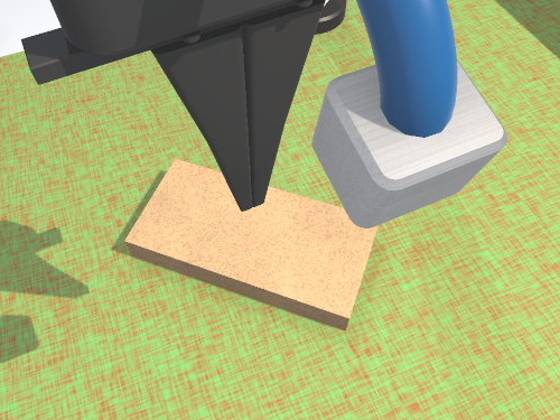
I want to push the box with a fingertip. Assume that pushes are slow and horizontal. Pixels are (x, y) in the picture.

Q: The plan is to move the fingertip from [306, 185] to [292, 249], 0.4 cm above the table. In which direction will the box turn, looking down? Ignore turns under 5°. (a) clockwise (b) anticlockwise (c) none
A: a
